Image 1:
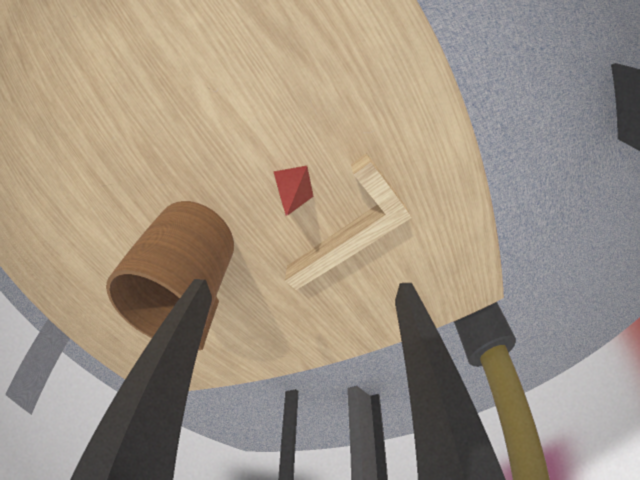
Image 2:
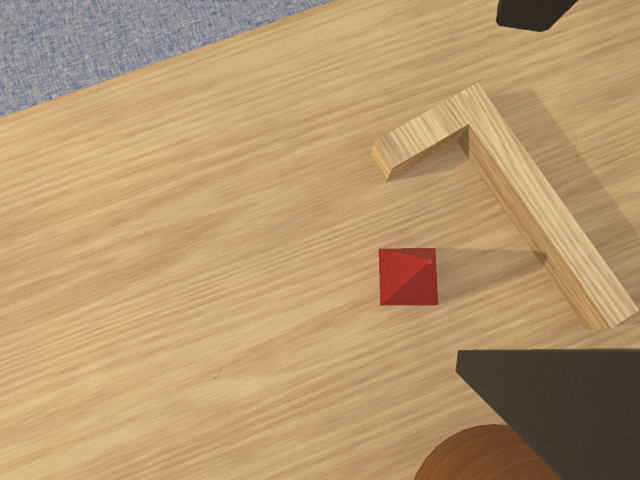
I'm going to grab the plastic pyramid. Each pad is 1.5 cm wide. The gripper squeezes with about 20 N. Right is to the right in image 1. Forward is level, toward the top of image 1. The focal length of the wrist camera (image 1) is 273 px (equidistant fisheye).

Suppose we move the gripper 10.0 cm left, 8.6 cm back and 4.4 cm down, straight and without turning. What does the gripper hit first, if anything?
The mug

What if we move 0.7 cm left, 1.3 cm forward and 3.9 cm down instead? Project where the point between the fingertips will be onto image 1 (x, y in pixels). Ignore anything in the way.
[292, 225]

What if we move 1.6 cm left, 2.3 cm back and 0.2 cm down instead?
[273, 316]

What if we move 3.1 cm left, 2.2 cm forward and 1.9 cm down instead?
[239, 231]
